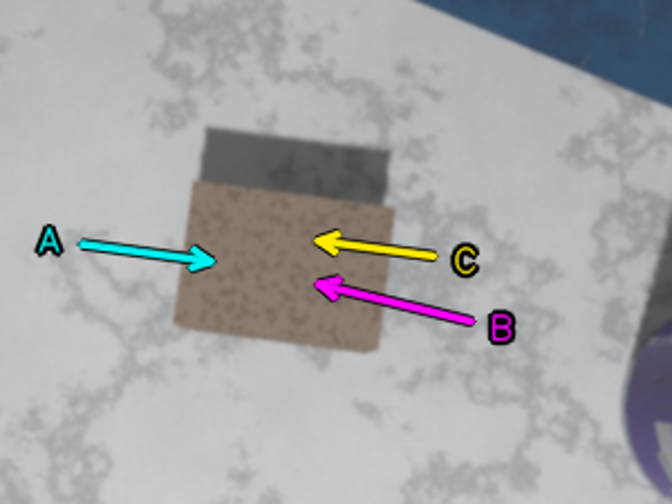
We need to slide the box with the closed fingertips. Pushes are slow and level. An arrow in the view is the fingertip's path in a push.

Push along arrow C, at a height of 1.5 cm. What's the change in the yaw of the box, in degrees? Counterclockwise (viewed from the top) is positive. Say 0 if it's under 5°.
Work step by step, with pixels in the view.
The push goes from (433, 256) to (318, 240).
In the view, it goes mostly left.
The center of mass is at (283, 271).
The push's line passes above the center of mass.
Pushing left, above the center of mass, turns it counterclockwise.
Answer: 20
